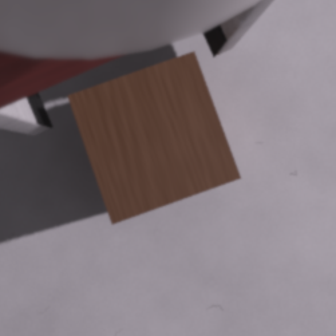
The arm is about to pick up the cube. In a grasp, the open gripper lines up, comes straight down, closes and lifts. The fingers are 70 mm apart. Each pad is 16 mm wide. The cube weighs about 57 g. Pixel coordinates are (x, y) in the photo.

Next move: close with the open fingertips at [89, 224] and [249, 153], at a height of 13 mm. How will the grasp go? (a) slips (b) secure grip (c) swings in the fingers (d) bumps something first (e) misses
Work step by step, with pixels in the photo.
Way in: clear.
The fingers overlap it by 33 mm from their tips.
Width at the pads: 45 mm
Once gripped, the pads press on it head-on.
Weight: about 57 g
Center of mass: [151, 139], 21 mm horizontally from the middle of where it's gripped
The pads can hold that.
Answer: b
